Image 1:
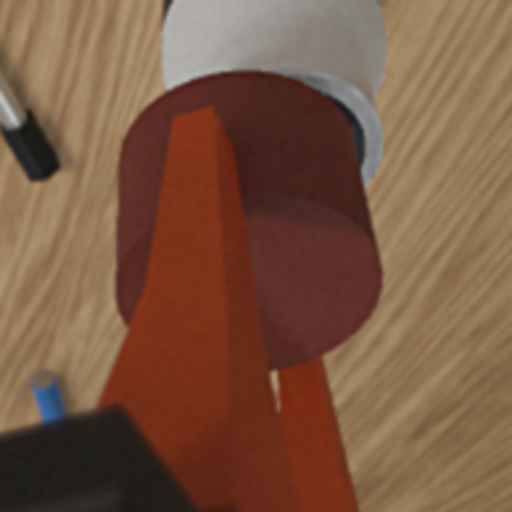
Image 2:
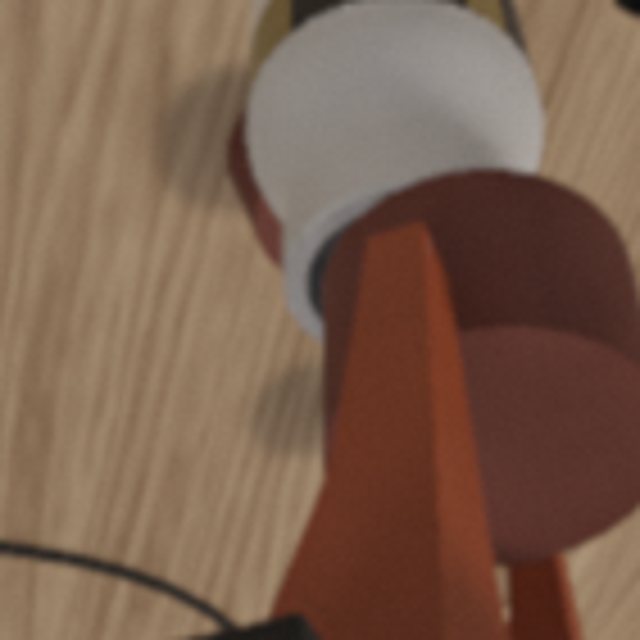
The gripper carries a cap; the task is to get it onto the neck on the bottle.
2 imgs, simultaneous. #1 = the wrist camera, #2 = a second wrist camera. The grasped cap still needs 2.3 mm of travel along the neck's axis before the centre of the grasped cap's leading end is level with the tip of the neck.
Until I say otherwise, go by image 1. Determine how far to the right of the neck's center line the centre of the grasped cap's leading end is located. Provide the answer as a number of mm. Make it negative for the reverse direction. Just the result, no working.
-7.0
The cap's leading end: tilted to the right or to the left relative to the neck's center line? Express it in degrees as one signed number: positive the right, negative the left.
-1
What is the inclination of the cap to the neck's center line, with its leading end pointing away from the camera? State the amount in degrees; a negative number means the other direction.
-4
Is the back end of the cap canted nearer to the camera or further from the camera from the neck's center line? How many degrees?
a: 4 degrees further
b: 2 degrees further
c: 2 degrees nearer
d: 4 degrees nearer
a
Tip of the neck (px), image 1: [285, 154]
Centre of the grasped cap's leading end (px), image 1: [236, 167]
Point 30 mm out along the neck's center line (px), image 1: [304, 305]
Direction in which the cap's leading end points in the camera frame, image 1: [-0.02, -0.73, 0.68]
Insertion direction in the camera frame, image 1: [0.01, -0.69, 0.72]
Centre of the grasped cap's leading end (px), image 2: [478, 293]
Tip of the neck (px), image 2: [410, 283]
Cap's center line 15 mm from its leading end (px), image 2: [490, 393]
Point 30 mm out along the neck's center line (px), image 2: [432, 509]
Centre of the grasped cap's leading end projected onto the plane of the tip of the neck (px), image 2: [476, 278]
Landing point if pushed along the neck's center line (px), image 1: [235, 157]
